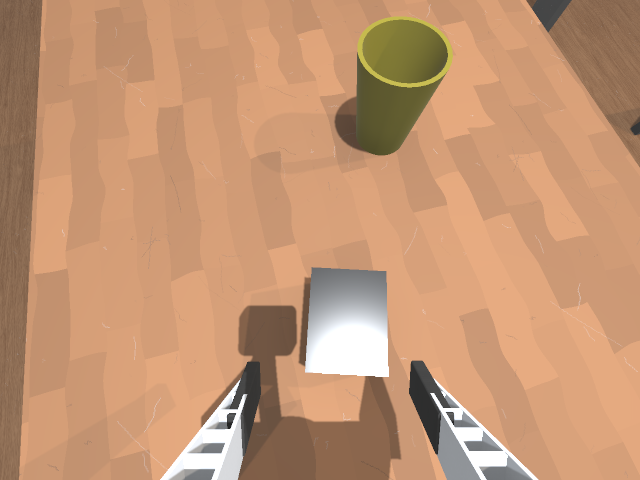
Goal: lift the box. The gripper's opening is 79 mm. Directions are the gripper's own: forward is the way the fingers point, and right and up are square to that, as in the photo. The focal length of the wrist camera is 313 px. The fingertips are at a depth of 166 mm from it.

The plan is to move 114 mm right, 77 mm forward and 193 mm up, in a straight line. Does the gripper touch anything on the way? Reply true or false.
false
